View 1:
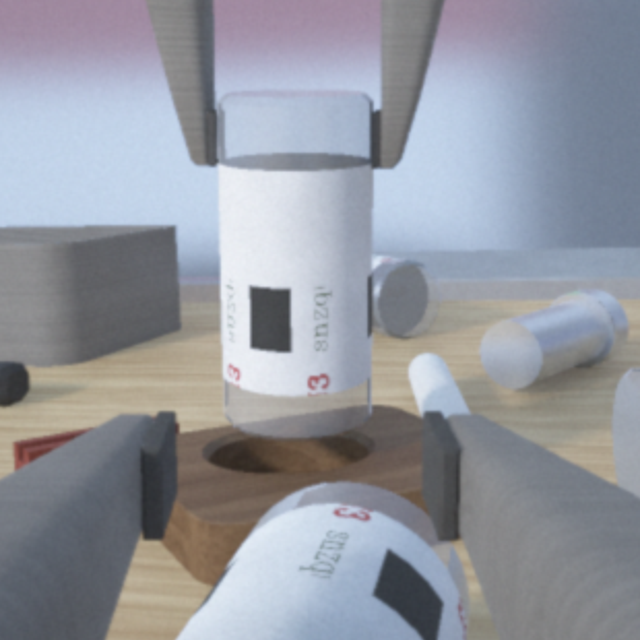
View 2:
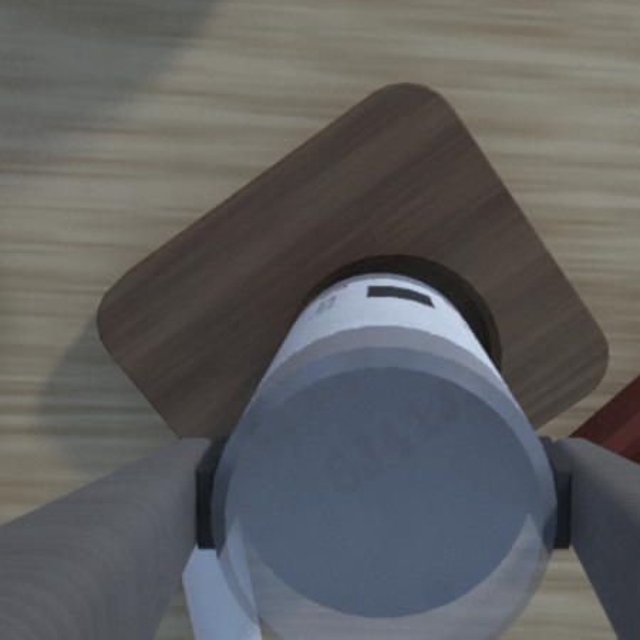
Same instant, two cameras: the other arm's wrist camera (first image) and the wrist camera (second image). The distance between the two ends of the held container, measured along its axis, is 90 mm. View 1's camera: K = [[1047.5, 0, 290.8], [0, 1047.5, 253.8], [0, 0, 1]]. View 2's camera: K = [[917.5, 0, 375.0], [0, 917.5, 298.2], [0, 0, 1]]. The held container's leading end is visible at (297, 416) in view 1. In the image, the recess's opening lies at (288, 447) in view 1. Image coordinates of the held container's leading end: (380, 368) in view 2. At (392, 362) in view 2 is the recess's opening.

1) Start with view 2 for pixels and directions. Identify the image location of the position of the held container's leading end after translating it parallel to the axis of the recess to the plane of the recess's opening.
(377, 355)
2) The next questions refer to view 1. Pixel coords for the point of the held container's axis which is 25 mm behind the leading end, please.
(297, 331)
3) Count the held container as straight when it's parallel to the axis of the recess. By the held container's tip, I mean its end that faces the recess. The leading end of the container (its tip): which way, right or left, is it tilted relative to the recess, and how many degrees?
Left, 2°
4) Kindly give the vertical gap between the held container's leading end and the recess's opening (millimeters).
9.5
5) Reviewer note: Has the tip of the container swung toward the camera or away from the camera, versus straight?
The tip has swung 7° away from the camera.
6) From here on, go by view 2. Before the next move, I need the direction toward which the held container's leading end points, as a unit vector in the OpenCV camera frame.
[0.00, -0.13, 0.99]
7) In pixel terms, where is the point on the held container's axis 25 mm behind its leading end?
(380, 395)
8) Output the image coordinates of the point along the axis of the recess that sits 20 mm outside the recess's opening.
(399, 391)
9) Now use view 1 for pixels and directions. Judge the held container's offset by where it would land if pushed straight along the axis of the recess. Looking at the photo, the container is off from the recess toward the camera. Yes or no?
Yes
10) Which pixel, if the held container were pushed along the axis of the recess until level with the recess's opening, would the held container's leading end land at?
(299, 449)
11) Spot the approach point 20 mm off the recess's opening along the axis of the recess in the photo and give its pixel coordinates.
(285, 378)
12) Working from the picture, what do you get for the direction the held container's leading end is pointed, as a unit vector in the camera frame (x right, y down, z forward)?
[0.01, 0.98, 0.21]
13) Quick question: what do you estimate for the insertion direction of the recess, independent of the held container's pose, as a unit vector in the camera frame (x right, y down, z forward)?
[0.04, 0.99, 0.09]
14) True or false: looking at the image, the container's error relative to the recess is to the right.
True
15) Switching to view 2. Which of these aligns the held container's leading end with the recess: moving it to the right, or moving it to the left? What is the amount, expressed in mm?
3.0 mm right
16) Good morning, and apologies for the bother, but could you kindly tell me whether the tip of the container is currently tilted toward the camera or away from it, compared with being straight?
Away
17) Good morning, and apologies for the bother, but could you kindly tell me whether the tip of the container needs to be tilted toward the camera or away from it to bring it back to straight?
Toward
